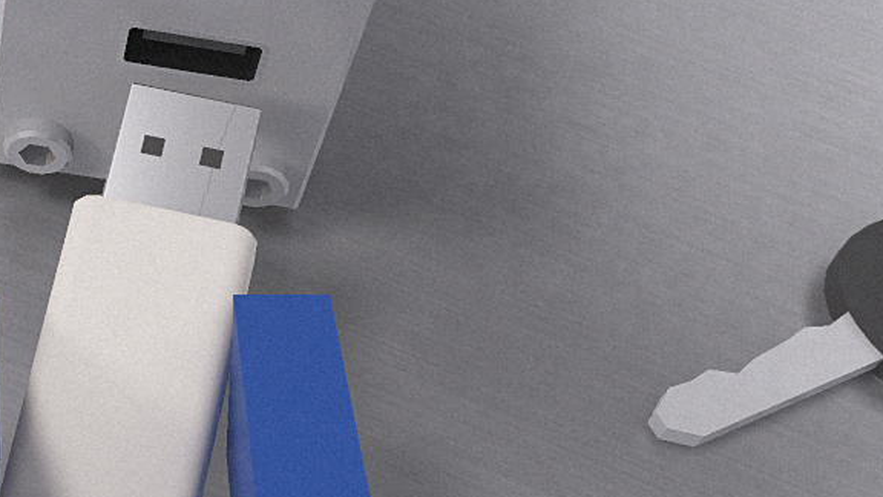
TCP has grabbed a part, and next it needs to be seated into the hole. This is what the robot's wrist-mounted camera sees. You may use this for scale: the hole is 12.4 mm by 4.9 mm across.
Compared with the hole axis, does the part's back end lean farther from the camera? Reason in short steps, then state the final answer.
If it were straight, the part would be seen about 50° from end-on
It's seen about 66° from end-on
Its back end leans 66 - 50 = 16° farther from the camera, so its tip points closer to the camera
Answer: yes
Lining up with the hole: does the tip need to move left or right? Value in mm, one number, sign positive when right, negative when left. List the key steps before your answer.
Tip at [195, 104], hole at [192, 54]
Gap along the axis ≈ 6.1 mm
Pushed straight in, it lands at [200, 53]
Its miss has a component of 7.8 px right
Scale that way ≈ 10.82 px/mm
Offset = 7.8 / 10.82 = 0.7 mm
Answer: -0.7
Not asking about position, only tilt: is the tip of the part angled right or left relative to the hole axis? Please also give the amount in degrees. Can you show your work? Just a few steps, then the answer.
Tip at [195, 104]
30 mm back along its center line: [120, 421]
If it were straight, that would be at [170, 392]
The difference has a component of 48.5 px left
At about 12.1 px/mm, that's 48.5 / 12.1 = 4.0 mm
Its back end leans asin(4.0 / 30) = 8° that way, so its tip points right
Answer: right, 8°
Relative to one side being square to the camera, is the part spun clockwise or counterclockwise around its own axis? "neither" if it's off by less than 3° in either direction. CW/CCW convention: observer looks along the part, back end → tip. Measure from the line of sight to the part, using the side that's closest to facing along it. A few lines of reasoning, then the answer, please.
Across its tip, its midline runs from [131, 91] to [260, 117]
Square to the camera, that would run from [131, 88] to [260, 119]
So it's rolled about 5° counterclockwise
Answer: counterclockwise
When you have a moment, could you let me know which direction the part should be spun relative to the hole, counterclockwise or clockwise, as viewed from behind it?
Clockwise
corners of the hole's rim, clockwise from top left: [129, 26], [263, 47], [253, 81], [122, 61]
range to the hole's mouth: 15.9 cm
